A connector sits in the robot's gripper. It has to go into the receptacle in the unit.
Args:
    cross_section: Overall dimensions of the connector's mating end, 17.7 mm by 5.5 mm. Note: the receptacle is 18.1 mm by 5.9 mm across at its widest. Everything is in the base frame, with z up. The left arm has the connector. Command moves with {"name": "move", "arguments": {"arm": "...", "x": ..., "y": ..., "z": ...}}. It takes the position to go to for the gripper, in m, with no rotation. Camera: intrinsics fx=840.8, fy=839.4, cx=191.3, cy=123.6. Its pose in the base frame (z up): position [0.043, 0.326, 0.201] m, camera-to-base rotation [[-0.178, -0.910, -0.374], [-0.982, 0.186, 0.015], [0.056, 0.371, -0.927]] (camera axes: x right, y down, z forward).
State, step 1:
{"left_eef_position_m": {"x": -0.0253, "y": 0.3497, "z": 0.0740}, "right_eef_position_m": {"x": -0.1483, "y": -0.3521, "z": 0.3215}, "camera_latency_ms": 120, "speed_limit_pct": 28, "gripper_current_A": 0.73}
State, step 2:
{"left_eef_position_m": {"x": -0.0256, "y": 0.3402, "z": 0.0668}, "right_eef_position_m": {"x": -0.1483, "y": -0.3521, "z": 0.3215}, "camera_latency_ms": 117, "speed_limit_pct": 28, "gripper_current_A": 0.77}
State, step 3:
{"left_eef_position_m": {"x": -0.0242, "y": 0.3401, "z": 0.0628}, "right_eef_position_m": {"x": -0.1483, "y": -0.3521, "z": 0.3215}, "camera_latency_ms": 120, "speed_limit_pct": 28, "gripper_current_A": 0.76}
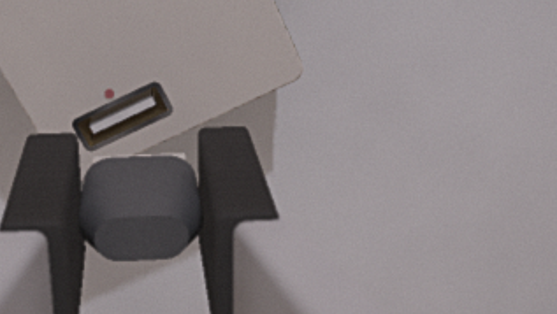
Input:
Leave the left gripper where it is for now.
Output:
{"name": "move", "arguments": {"arm": "left", "x": -0.0242, "y": 0.3401, "z": 0.0628}}
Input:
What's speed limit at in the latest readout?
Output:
28%
